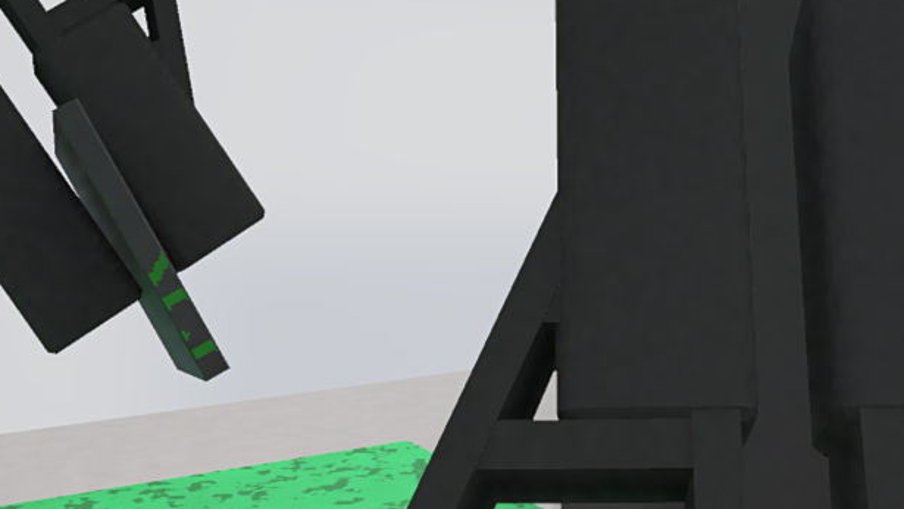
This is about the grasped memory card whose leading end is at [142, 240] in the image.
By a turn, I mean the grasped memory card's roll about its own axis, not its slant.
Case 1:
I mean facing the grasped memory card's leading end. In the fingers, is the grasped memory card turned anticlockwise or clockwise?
clockwise
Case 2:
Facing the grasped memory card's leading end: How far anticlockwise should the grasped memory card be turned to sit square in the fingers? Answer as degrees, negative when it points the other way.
5
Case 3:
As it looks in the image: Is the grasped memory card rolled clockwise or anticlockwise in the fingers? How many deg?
clockwise, 5 deg
